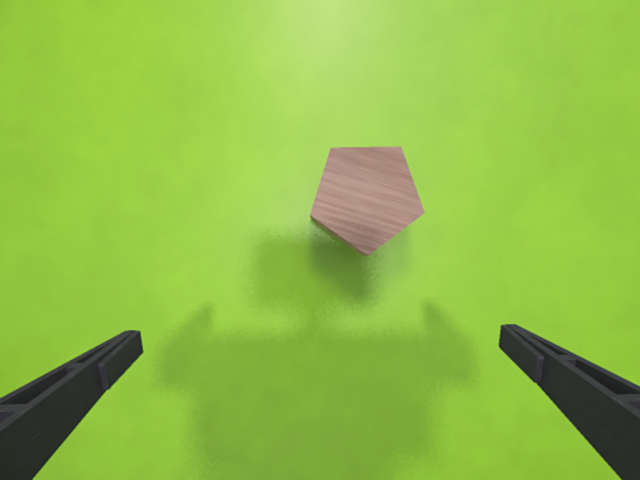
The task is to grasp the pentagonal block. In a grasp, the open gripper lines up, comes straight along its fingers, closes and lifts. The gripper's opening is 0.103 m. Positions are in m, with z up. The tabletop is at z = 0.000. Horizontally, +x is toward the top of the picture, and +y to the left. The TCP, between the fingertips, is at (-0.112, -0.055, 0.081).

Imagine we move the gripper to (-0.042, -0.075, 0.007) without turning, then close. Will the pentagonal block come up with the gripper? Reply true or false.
true
